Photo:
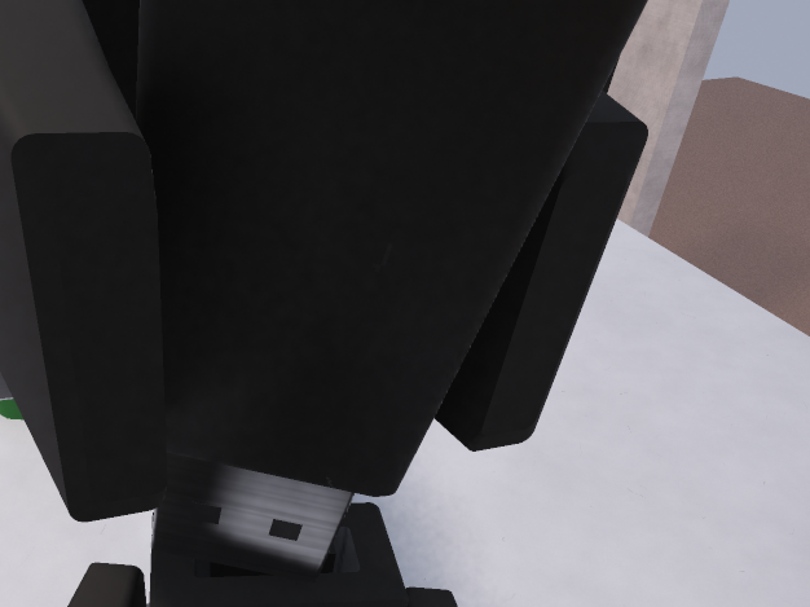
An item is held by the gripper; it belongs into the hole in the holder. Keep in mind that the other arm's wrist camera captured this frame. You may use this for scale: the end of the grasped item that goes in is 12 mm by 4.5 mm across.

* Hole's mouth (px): (275, 550)
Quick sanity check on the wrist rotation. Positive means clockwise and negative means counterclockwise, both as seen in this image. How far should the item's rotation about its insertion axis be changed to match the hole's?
-12°
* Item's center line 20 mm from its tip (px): (294, 324)
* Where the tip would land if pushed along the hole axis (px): (237, 553)
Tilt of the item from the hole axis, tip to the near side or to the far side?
Far side
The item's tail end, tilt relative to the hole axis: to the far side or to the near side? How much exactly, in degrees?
9° to the near side
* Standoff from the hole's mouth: 0.12 cm
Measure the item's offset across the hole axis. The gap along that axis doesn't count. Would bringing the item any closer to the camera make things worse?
Yes
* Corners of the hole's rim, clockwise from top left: (192, 530), (348, 526), (361, 571), (193, 578)
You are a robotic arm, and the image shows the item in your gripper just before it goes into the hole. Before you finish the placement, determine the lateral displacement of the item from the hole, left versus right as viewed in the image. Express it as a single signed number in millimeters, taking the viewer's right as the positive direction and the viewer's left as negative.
-2.8 mm
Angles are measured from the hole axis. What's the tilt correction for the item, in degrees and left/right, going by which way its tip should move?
7° right
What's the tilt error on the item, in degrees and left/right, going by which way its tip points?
7° left
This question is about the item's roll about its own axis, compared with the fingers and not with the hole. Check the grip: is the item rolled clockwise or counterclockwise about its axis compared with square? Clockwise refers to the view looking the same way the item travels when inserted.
Clockwise
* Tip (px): (238, 542)
